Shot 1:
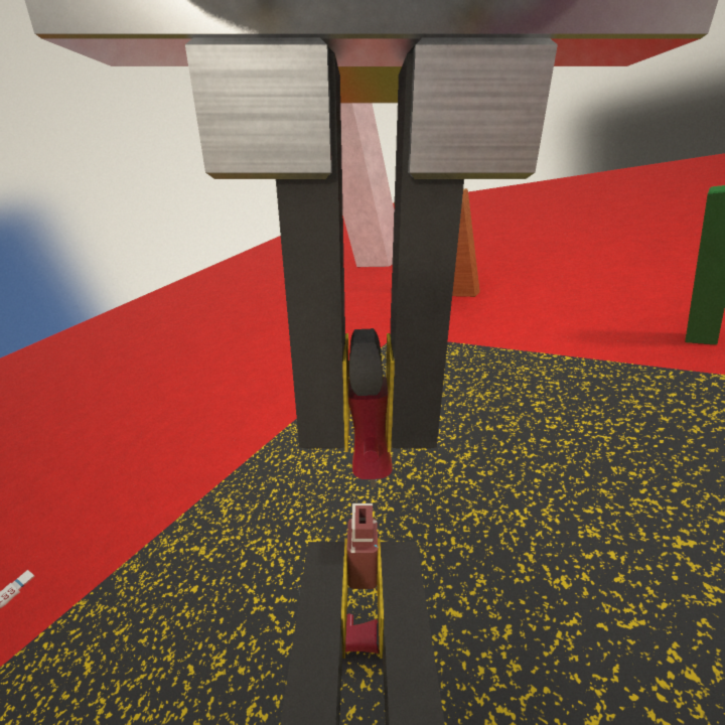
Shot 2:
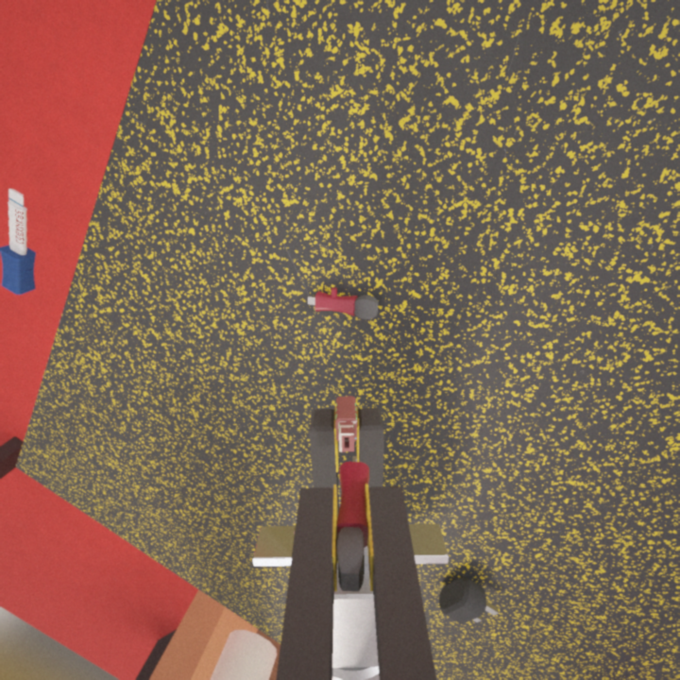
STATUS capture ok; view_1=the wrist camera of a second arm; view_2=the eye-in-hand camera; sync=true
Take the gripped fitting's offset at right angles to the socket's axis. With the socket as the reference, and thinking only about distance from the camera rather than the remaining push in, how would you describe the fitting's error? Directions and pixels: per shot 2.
Closer to the camera than the target

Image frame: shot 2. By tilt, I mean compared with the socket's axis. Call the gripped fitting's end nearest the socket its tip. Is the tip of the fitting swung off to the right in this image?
Yes.

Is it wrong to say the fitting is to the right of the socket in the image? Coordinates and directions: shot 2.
No

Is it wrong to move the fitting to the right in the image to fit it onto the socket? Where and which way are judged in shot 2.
Yes
